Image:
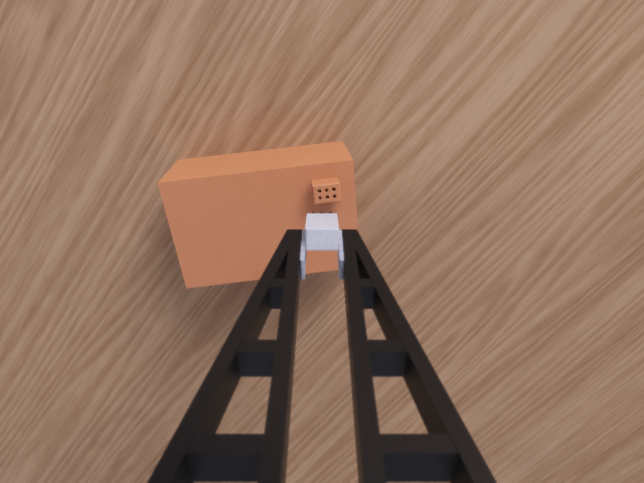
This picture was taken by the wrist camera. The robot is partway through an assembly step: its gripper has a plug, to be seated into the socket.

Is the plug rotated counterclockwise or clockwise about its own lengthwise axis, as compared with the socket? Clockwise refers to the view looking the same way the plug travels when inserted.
Clockwise
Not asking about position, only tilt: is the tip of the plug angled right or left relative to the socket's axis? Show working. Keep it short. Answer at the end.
Tip at [322, 217]
20 mm back along its center line: [322, 237]
If it were straight, that would be at [327, 246]
The difference has a component of 3.7 px left
At about 3.84 px/mm, that's 3.7 / 3.84 = 1.0 mm
Its back end leans asin(1.0 / 20) = 3° that way, so its tip points right
Final answer: Right
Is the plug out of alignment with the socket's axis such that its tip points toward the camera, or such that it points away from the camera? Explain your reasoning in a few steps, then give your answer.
If it were straight, the plug would be seen about 22° from end-on
It's seen about 15° from end-on
Its back end leans 22 - 15 = 7° toward the camera, so its tip points away from the camera
Final answer: Away
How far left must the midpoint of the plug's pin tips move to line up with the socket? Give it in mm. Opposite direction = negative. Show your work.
Tip at [322, 217], socket at [326, 193]
Gap along the axis ≈ 20.1 mm
Pushed straight in, it lands at [317, 195]
Its miss has a component of 9.6 px left
Scale that way ≈ 2.89 px/mm
Offset = 9.6 / 2.89 = 3.3 mm
Final answer: -3.3
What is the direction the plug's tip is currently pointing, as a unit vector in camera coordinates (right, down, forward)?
[0.00, -0.32, 0.95]
